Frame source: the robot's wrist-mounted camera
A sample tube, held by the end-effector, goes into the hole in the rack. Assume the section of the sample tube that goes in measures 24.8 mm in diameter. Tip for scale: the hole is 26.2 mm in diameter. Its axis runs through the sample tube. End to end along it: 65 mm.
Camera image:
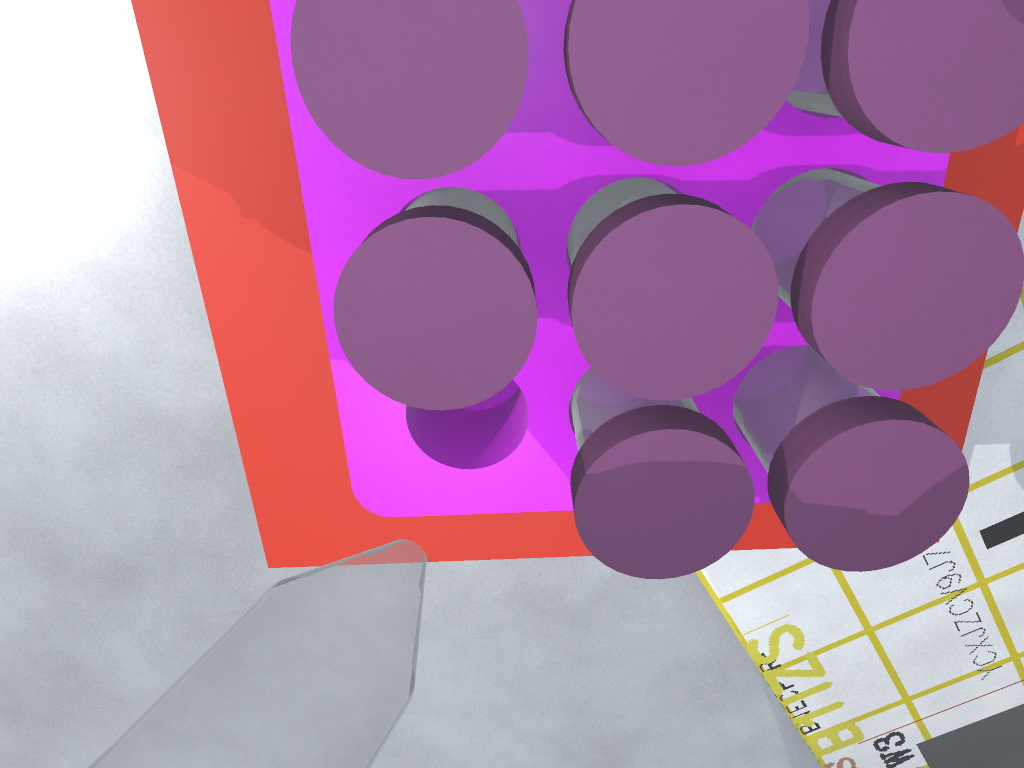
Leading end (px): (409, 555)
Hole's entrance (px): (467, 416)
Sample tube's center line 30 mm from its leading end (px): (298, 696)
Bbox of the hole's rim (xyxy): [405, 360, 528, 469]
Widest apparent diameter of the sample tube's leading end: 38 px
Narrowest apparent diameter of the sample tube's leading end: 27 px
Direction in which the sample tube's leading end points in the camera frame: [0.35, -0.39, 0.85]
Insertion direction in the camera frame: [0.00, -0.42, 0.91]
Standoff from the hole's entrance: 41.7 mm
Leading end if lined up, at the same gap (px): (452, 536)
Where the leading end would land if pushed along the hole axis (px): (434, 431)
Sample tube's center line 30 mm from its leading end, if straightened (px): (377, 710)

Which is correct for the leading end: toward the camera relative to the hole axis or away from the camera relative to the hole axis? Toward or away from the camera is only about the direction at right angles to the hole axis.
Away

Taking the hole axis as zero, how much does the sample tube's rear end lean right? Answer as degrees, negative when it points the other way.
-20

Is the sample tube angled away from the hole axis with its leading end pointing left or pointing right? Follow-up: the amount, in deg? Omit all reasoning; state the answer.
Right, 20°

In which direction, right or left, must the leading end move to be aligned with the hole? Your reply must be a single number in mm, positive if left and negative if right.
-6.3

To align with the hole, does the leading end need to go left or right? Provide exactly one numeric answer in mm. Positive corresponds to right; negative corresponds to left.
6.3
